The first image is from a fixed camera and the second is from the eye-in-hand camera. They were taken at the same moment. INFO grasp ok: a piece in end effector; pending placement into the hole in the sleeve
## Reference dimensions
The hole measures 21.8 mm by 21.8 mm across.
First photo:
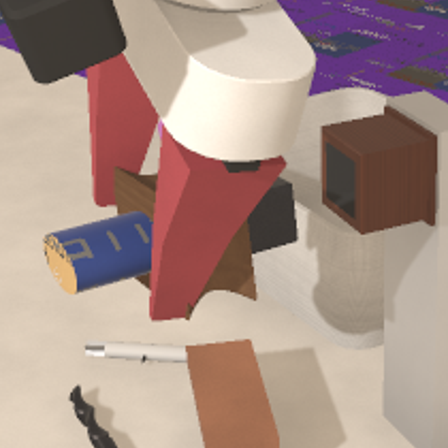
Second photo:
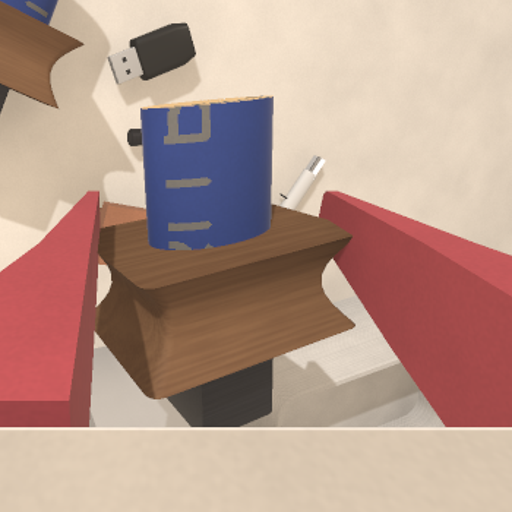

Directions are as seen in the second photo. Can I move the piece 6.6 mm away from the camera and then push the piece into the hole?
Not yet. That move goes the wrong way. Swing the piece's tail end 2° right, pivoting on its tip. Roll it 7° clockwise, as seen from its tail end. Shift the piece 6.6 mm toward the camera. Then guide it straight in.

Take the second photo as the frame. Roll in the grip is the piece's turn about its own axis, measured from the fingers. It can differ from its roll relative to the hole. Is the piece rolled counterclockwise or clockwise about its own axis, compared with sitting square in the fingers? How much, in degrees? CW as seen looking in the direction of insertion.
Counterclockwise, 23°

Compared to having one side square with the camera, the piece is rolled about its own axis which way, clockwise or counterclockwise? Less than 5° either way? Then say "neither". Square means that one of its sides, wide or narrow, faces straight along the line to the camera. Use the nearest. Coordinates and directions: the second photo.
Counterclockwise
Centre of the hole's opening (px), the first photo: (340, 180)
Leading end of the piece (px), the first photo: (281, 204)
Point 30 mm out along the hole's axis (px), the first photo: (262, 197)
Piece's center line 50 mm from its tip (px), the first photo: (147, 240)
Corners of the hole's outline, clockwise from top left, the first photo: (325, 140), (355, 162), (355, 220), (326, 197)
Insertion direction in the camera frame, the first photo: [0.89, -0.21, 0.40]
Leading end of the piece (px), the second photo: (214, 404)
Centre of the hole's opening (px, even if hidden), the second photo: (211, 485)
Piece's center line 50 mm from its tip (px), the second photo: (210, 230)
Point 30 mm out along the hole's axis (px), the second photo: (214, 393)
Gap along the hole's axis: 21.3 mm
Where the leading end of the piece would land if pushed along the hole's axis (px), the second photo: (212, 465)
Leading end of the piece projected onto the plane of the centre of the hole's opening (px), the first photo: (336, 192)
